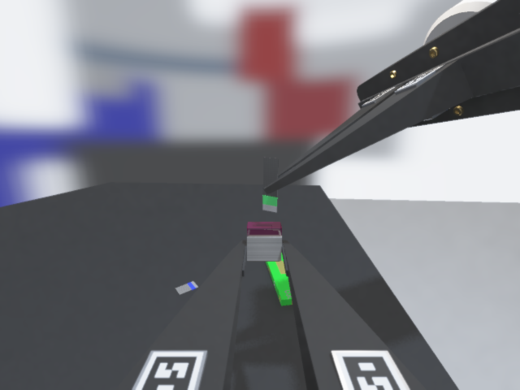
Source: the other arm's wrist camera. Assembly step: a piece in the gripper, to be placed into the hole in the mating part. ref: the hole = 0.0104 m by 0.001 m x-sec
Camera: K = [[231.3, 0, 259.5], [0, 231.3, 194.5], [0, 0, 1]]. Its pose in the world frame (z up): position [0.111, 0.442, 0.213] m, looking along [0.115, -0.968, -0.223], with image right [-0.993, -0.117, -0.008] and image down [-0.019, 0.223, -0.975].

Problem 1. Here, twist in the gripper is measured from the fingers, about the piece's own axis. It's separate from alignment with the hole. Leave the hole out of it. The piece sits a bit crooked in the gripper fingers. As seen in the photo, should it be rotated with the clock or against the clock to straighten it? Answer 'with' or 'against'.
against
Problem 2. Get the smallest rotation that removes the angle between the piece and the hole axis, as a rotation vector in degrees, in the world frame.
[6, 1, 0]
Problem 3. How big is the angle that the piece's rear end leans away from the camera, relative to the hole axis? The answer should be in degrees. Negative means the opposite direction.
-6
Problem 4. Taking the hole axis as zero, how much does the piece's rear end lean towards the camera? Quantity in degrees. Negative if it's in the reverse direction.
6
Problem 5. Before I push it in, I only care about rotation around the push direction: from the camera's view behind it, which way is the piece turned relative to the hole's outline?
Clockwise
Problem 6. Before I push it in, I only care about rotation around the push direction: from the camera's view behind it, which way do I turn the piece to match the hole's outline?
Counterclockwise
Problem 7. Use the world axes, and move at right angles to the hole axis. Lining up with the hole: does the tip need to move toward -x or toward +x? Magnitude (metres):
+x, 0.0038 m
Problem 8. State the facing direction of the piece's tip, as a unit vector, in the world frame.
[0.02, -0.07, -1.00]
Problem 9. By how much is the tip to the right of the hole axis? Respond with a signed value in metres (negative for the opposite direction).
0.0035
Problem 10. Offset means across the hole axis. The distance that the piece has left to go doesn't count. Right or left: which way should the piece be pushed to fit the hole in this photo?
It should be pushed to the left.
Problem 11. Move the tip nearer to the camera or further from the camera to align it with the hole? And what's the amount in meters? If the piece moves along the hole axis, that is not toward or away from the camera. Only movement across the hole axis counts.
Further, 0.0032 m
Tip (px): (269, 210)
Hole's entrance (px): (264, 224)
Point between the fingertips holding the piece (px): (264, 190)
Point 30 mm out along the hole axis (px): (264, 180)
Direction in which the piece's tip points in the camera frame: [-0.01, 0.96, 0.29]
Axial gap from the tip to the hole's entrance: 0.0105 m
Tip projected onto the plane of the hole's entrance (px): (269, 226)
